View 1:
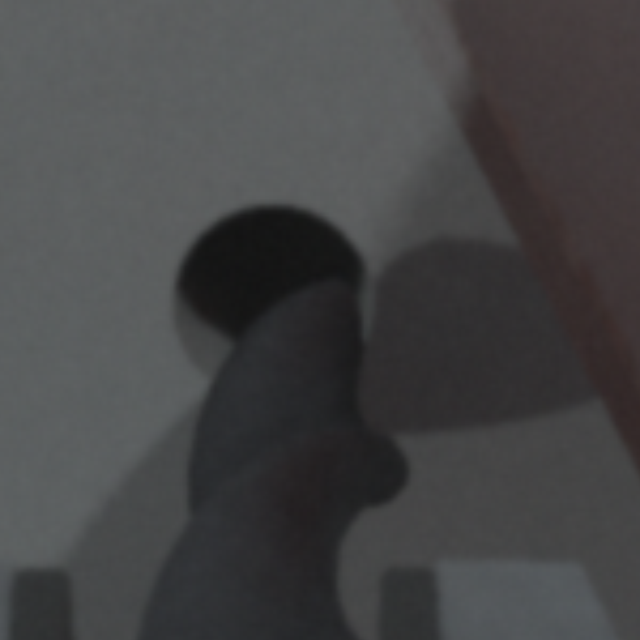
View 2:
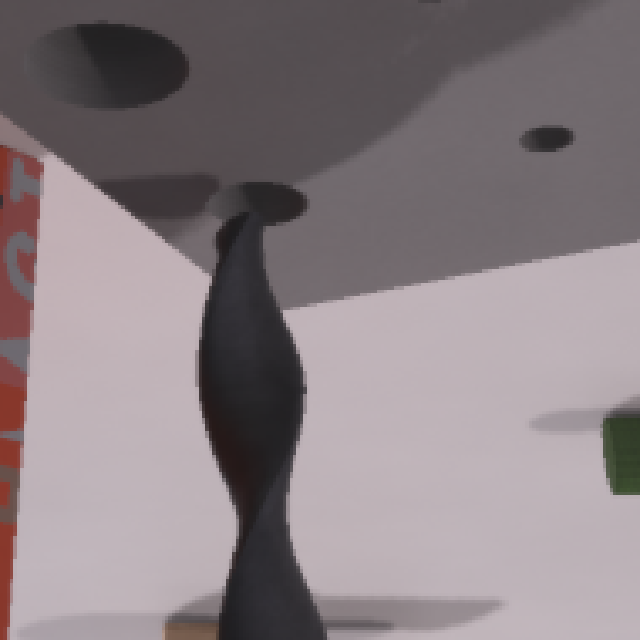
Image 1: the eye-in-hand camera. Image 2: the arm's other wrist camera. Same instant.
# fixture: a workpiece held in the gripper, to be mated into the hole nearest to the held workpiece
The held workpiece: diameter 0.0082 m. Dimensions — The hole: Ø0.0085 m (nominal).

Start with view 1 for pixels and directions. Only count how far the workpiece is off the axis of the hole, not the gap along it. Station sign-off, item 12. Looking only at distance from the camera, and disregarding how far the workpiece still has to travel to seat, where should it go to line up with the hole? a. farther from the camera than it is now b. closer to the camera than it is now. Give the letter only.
b

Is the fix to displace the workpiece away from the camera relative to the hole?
No

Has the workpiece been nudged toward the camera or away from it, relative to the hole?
Away from it

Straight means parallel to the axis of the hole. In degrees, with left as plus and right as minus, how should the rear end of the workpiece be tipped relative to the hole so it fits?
-3.7°

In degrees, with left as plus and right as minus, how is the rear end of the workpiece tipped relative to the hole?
+3.7°

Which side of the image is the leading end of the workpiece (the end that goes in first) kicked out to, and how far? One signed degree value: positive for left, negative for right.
-3.7°

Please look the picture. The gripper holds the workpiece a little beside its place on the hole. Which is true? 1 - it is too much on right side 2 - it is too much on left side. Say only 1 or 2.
1

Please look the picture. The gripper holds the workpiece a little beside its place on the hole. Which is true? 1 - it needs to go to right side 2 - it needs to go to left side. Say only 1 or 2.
2

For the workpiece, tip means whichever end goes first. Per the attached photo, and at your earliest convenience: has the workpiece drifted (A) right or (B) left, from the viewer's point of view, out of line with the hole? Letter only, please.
A
